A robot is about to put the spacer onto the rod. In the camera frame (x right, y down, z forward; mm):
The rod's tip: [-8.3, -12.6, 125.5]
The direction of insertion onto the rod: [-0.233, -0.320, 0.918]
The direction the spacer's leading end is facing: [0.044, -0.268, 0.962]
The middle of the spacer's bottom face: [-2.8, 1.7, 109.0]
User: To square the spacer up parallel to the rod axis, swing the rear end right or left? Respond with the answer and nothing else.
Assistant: Right
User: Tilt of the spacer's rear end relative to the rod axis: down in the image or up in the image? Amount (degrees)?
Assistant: Up, 4°
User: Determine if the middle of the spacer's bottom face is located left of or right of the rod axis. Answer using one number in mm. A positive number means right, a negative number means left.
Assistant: +0.6
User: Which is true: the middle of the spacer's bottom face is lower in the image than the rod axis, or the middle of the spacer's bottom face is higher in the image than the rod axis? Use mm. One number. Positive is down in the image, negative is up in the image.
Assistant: +8.1
